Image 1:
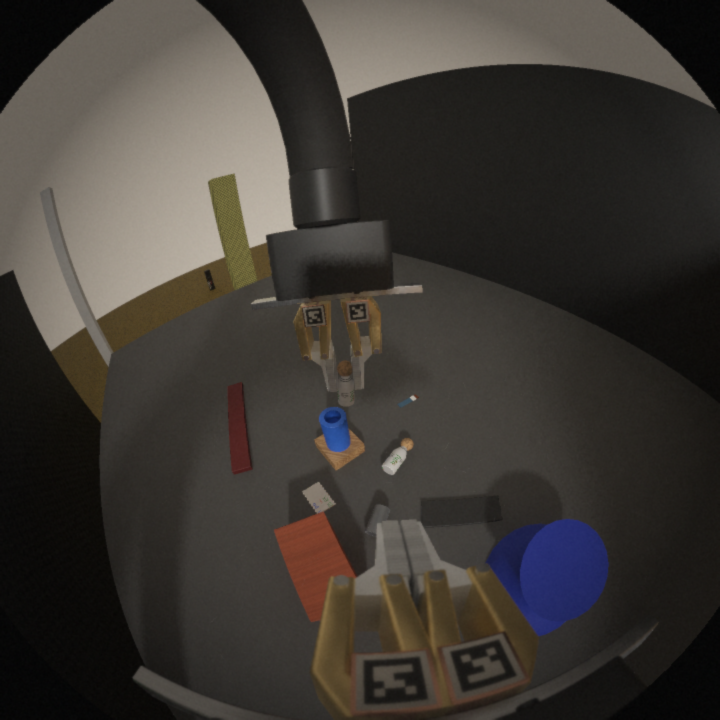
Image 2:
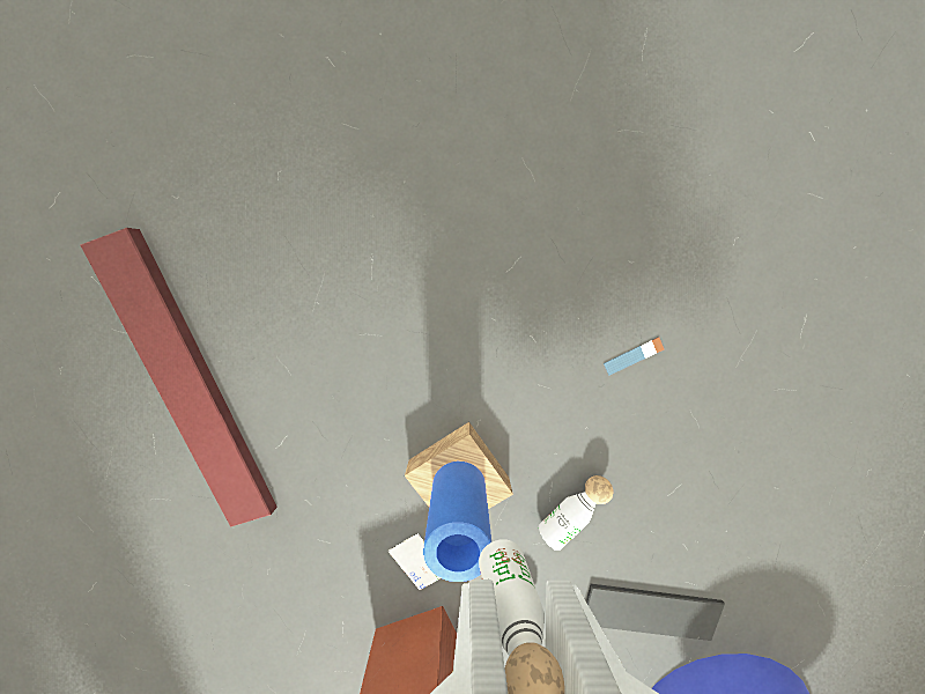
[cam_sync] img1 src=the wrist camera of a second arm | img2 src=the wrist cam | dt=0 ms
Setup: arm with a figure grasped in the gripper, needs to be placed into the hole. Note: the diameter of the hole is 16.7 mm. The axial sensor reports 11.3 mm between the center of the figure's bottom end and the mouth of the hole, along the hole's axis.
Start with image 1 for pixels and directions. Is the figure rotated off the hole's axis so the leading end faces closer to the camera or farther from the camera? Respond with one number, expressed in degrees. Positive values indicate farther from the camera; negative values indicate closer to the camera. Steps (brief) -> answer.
Leading end at (346, 401)
30 mm back along its center line: (345, 376)
If it were straight, that would be at (342, 378)
The difference has a component of 1.4 px farther from the camera
At about 0.75 px/mm, that's 1.4 / 0.75 = 1.9 mm
Its back end leans asin(1.9 / 30) = 4° that way, so its leading end points closer to the camera
=> -4
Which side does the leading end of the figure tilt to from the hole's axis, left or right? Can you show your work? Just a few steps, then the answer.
Leading end at (346, 401)
30 mm back along its center line: (345, 376)
If it were straight, that would be at (342, 378)
The difference has a component of 3.2 px right
At about 1.13 px/mm, that's 3.2 / 1.13 = 2.8 mm
Its back end leans asin(2.8 / 30) = 5° that way, so its leading end points left
=> Left
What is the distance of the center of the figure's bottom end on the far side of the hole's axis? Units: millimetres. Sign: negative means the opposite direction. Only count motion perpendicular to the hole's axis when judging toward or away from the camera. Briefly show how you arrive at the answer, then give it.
Image 1: leading end at (346, 401), hole at (332, 416)
Image 2: leading end at (501, 559), hole at (458, 553)
Let g be the gap along the axis, d the offset away from image 1's camera, and s the offset to the right in image 1
s ≈ 15.9 mm
In image 1 it looks 11.3 mm out along the axis: 0.65 g + 0.76 d - 0.03 s = 11.3
In image 2 it looks 1.6 mm out along the axis: 0.68 g - 0.73 d - 0.11 s = 1.6
Solving: g = 11.2 mm, d = 5.9 mm
=> +5.9
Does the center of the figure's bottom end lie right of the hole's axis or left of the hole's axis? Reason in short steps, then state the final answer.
Leading end at (346, 401), hole at (332, 416)
Gap along the axis ≈ 11.3 mm
Pushed straight in, it lands at (347, 409)
Its miss has a component of 16.2 px right
Scale that way ≈ 1.02 px/mm
Offset = 16.2 / 1.02 = 15.9 mm
=> Right
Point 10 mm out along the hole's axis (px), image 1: (330, 409)
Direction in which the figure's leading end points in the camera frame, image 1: [-0.01, 0.83, 0.56]
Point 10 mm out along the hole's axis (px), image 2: (457, 575)
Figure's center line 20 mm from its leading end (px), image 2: (515, 611)
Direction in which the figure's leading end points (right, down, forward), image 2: [-0.09, -0.13, 0.99]
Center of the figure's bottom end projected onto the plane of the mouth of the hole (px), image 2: (497, 535)
